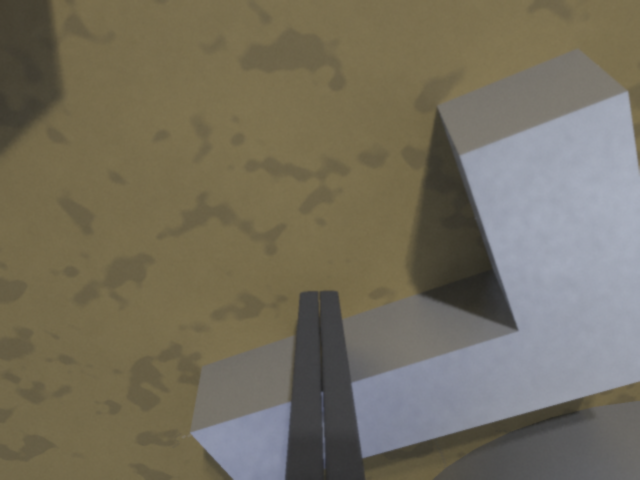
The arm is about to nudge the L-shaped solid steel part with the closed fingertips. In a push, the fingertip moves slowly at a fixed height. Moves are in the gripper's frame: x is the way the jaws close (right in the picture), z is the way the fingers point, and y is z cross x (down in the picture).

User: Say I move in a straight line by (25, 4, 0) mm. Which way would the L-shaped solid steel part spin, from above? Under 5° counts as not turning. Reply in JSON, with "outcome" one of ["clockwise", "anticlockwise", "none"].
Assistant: {"outcome": "anticlockwise"}
